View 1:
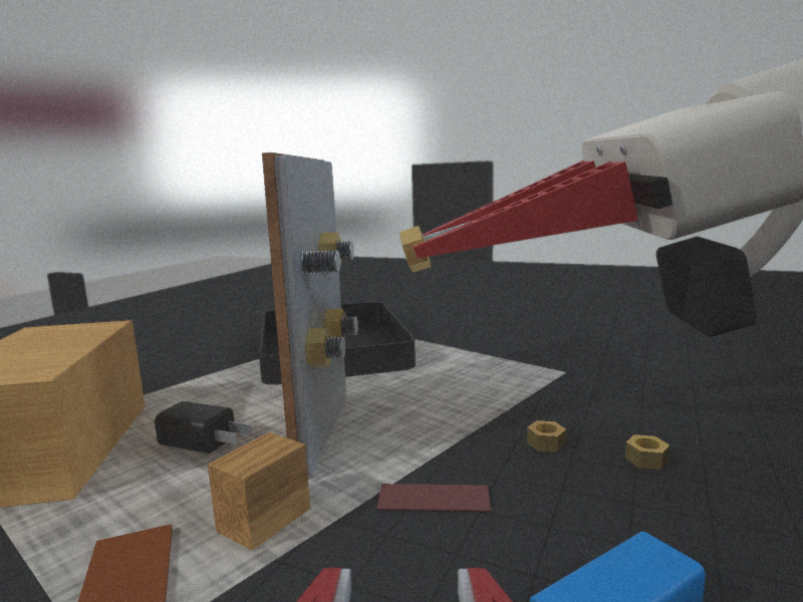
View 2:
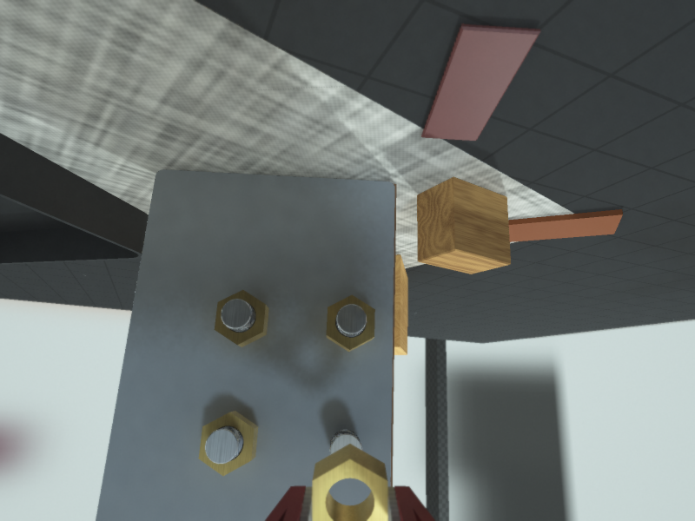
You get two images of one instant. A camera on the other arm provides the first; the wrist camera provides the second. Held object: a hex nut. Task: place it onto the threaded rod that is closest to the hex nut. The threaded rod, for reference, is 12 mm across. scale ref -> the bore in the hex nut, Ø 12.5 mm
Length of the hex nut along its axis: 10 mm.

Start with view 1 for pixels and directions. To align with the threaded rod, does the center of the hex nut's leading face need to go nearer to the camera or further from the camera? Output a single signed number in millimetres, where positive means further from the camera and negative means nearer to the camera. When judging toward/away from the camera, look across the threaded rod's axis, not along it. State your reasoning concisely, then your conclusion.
Leading end at (405, 252), threaded rod at (338, 261)
Gap along the axis ≈ 35.6 mm
Pushed straight on, it lands at (337, 254)
Its miss has a component of 0.2 px nearer to the camera
Scale that way ≈ 0.38 px/mm
Offset = 0.2 / 0.38 = 0.5 mm
Answer: 0.5
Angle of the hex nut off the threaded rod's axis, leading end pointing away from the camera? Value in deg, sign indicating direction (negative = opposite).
1
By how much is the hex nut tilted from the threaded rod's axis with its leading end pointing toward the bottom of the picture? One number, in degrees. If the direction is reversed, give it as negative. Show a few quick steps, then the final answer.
Leading end at (405, 252)
10 mm back along its center line: (424, 246)
If it were straight, that would be at (425, 251)
The difference has a component of 5.4 px toward the top of the picture
At about 1.95 px/mm, that's 5.4 / 1.95 = 2.8 mm
Its back end leans asin(2.8 / 10) = 16° that way, so its leading end points toward the bottom of the picture
Answer: 16
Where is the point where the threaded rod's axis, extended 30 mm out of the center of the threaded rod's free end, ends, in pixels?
(395, 260)
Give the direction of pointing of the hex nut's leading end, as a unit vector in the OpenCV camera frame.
[-0.95, 0.29, 0.11]
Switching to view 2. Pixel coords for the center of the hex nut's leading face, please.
(350, 483)
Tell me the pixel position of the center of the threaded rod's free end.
(346, 451)
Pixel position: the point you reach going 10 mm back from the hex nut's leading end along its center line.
(350, 502)
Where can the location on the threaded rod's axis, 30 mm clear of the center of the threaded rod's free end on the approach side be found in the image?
(349, 464)
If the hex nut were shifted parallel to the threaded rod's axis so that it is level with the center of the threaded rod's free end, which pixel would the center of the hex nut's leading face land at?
(346, 462)
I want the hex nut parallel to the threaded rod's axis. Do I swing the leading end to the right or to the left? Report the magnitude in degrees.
left, 2 degrees
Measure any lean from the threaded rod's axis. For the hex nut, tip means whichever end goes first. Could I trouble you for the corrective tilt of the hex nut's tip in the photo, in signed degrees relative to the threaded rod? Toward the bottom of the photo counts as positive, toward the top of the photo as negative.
+16°
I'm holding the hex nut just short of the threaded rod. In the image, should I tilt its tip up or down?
Down
